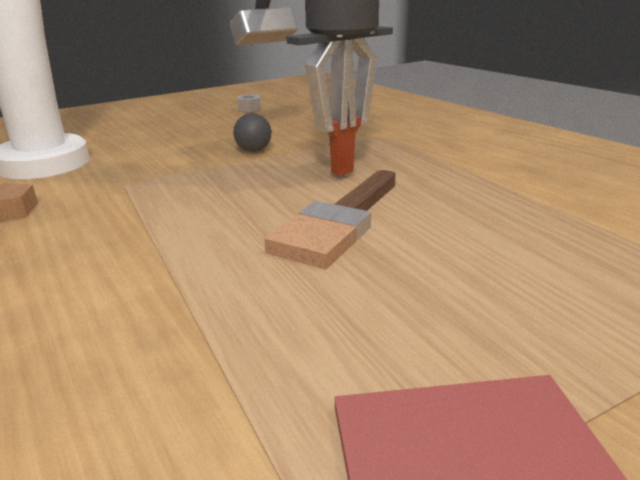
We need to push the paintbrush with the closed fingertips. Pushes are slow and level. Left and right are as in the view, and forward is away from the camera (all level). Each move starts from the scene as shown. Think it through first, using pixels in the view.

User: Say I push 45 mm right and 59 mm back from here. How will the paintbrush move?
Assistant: Center of mass: (339, 216)
Path: (342, 172) to (398, 195)
Looking along the push, its line passes 65 mm left of the center of mass.
Pushing on the left turns it clockwise.
Answer: It slides, and turns clockwise by about 25° (seen from above).

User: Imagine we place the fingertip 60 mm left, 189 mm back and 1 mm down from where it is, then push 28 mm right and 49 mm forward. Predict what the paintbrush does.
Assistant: Center of mass: (339, 216)
Path: (256, 281) to (303, 243)
Looking along the push, its line passes 3 mm left of the center of mass.
That leaves almost no lever to turn it.
Answer: It slides along with almost no turn.

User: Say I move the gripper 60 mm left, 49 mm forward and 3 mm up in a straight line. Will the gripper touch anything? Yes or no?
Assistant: Path of the gripper's tip: (342, 172) to (282, 154)
Height above the table: 6 mm to 9 mm
Nothing is in the way.
Answer: No

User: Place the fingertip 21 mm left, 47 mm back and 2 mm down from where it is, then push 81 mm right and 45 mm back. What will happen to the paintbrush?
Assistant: Center of mass: (339, 216)
Path: (320, 193) to (423, 213)
Looking along the push, its line passes 39 mm left of the center of mass.
Pushing on the left turns it clockwise.
Answer: It slides, and turns clockwise by about 45° (seen from above).

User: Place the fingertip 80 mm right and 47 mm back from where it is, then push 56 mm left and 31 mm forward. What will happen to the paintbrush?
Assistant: Center of mass: (339, 216)
Path: (437, 189) to (369, 177)
Looking along the push, its line passes 88 mm right of the center of mass.
Pushing on the right turns it counterclockwise.
Answer: It slides, and turns counterclockwise by about 15° (seen from above).

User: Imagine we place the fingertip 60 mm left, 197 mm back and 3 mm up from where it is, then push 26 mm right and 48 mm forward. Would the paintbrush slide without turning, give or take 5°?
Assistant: Center of mass: (339, 216)
Path: (254, 283) to (300, 245)
The line of the push goes through the center of mass.
That leaves almost no lever to turn it.
Answer: Yes

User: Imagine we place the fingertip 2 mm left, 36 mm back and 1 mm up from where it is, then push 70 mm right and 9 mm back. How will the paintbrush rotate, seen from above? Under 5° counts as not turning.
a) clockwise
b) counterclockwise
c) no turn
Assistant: Center of mass: (339, 216)
Path: (341, 184) to (422, 187)
Looking along the push, its line passes 63 mm left of the center of mass.
Pushing on the left turns it clockwise.
Answer: a

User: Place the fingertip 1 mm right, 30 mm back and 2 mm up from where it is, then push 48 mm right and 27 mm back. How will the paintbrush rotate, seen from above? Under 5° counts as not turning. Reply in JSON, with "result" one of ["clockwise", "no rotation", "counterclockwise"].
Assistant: Center of mass: (339, 216)
Path: (344, 181) to (402, 192)
Looking along the push, its line passes 63 mm left of the center of mass.
Pushing on the left turns it clockwise.
Answer: {"result": "clockwise"}
